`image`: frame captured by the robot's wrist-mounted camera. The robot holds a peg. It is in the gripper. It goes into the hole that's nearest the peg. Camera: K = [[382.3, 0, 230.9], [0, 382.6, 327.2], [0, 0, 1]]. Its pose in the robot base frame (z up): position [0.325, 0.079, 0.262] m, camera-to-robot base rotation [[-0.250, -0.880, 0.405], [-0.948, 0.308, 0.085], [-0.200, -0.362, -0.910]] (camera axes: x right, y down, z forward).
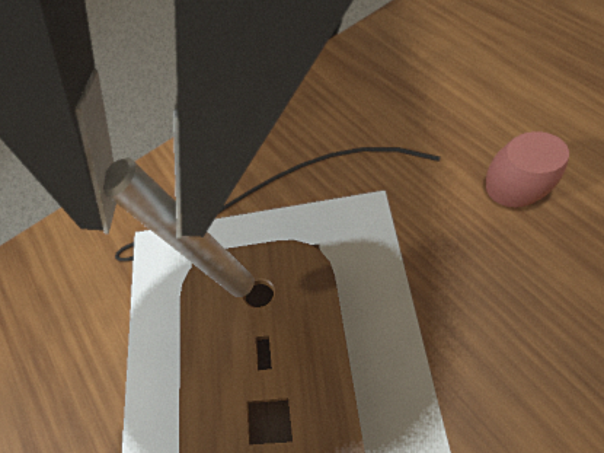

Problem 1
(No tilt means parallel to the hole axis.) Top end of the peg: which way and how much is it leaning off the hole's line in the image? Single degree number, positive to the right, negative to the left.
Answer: -17°
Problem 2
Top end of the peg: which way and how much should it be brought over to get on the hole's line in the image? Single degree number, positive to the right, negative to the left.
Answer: 17°
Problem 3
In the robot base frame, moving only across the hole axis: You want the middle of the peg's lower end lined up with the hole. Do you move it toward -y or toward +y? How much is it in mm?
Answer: 4.4 mm -y
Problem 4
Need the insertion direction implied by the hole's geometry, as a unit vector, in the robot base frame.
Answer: [0.00, 0.00, -1.00]
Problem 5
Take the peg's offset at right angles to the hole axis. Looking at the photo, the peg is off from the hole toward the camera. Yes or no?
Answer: Yes
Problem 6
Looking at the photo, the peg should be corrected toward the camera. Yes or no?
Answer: No
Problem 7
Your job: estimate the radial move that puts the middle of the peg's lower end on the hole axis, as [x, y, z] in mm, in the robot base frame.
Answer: [2.5, -4.4, 0.0]
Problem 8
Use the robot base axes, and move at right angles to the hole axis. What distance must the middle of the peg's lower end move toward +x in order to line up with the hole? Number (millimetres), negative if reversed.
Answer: 2.5
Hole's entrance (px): (258, 292)
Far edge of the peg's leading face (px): (240, 276)
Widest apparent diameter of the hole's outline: 30 px
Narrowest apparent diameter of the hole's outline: 26 px
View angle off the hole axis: 28°
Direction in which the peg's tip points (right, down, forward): [0.48, 0.30, 0.82]
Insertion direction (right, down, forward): [0.20, 0.36, 0.91]
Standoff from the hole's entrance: 13.7 mm
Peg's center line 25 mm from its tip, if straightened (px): (227, 244)
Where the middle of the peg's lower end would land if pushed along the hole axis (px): (249, 302)
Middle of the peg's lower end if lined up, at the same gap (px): (253, 275)
